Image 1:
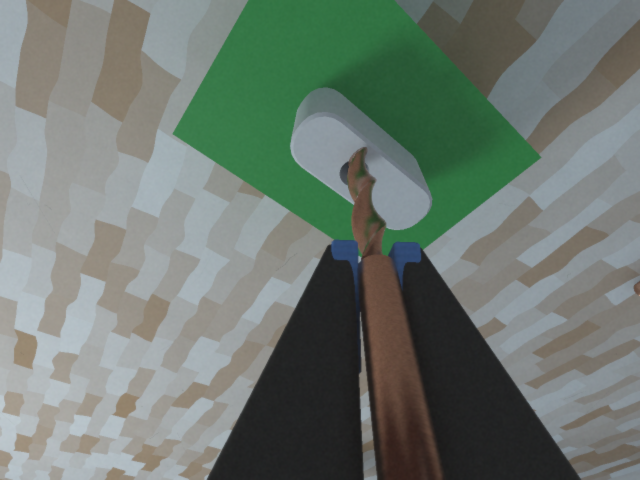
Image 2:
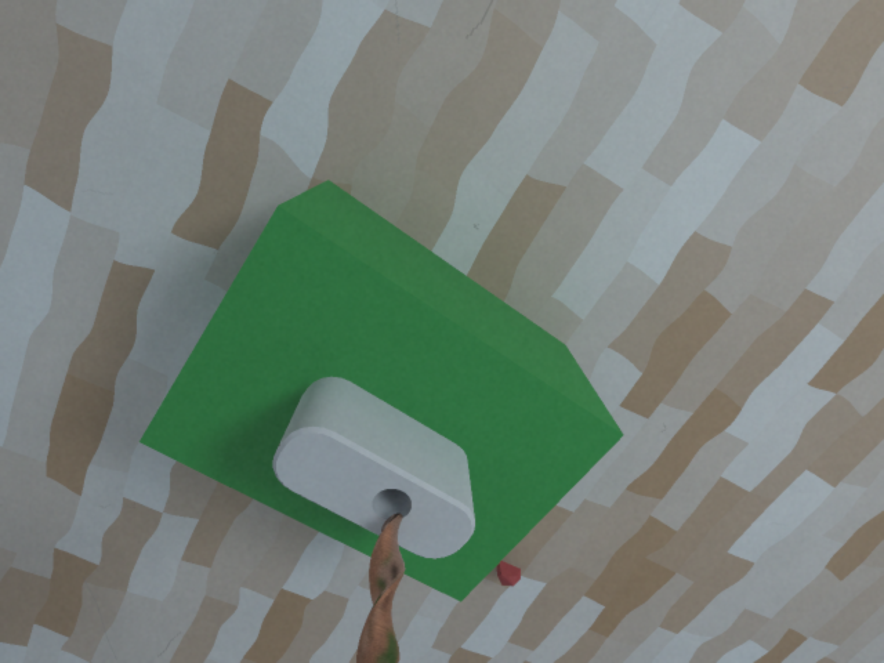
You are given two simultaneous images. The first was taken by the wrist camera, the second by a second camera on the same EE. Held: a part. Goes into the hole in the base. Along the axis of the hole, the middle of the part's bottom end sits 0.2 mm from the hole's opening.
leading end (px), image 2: [391, 524]
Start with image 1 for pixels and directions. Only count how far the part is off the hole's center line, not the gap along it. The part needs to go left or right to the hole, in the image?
Left
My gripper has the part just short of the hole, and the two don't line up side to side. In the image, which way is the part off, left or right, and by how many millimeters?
Right, 1.9 mm
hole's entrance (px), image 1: [354, 173]
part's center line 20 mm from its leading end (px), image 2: [385, 583]
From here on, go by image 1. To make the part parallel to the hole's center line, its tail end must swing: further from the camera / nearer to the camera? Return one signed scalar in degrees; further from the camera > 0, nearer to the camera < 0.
-0.5
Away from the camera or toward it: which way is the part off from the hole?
toward
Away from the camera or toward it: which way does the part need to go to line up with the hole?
away
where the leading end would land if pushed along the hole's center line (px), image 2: [391, 523]
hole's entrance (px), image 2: [392, 504]
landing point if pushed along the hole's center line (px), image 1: [357, 156]
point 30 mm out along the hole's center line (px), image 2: [383, 599]
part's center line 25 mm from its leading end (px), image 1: [364, 194]
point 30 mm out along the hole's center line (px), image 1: [360, 221]
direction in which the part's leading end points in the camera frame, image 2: [-0.02, -0.37, 0.93]
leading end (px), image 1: [357, 156]
